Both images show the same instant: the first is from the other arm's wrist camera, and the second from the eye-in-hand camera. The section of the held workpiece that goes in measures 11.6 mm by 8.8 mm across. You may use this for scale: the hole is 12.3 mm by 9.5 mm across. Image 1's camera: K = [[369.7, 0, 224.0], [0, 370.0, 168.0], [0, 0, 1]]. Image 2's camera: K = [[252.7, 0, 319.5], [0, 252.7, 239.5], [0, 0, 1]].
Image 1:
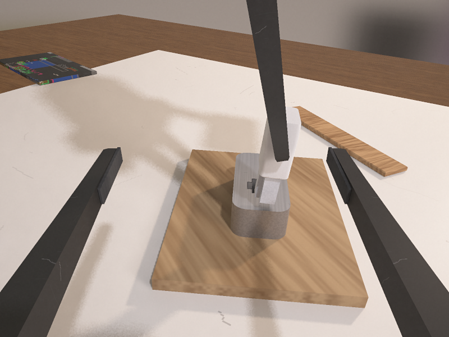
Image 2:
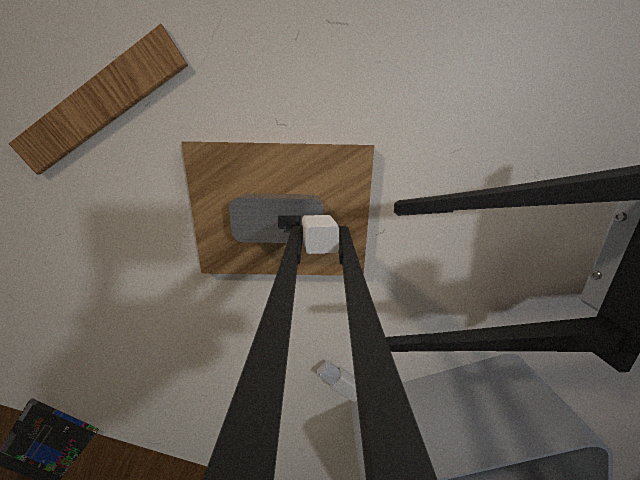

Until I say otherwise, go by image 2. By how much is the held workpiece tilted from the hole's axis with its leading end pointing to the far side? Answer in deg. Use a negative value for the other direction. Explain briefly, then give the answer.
Leading end at (314, 221)
30 mm back along its center line: (319, 233)
If it were straight, that would be at (313, 238)
The difference has a component of 5.7 px to the near side
At about 2.11 px/mm, that's 5.7 / 2.11 = 2.7 mm
Its tail end leans asin(2.7 / 30) = 5° that way, so its leading end points to the far side
=> 5
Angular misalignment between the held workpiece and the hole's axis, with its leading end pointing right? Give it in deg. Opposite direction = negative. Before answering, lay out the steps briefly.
Leading end at (314, 221)
30 mm back along its center line: (319, 233)
If it were straight, that would be at (313, 238)
The difference has a component of 4.9 px right
At about 2.21 px/mm, that's 4.9 / 2.21 = 2.2 mm
Its tail end leans asin(2.2 / 30) = 4° that way, so its leading end points left
=> -4
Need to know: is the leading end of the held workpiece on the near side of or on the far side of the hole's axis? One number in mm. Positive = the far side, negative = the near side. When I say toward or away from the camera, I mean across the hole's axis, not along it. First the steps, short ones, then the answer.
Image 2: leading end at (314, 221), hole at (289, 222)
Image 1: leading end at (266, 195), hole at (259, 186)
Let g be the gap along the axis, d the offset away from image 2's camera, and s the offset to the right in image 2
s ≈ 13.9 mm
In image 2 it looks -6.1 mm out along the axis: 0.29 g + 0.94 d - 0.16 s = -6.1
In image 1 it looks -3.8 mm out along the axis: 0.84 g + 0.09 d - 0.53 s = -3.8
Solving: g = 4.8 mm, d = -5.6 mm
=> -5.6
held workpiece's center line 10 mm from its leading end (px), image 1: (270, 177)
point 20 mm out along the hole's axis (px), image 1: (263, 149)
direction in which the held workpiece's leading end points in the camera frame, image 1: [-0.11, 0.80, 0.58]
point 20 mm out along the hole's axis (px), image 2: (284, 232)
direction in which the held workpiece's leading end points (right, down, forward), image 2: [-0.10, -0.26, 0.96]
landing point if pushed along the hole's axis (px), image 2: (314, 218)
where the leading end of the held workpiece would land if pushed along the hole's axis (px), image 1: (265, 204)
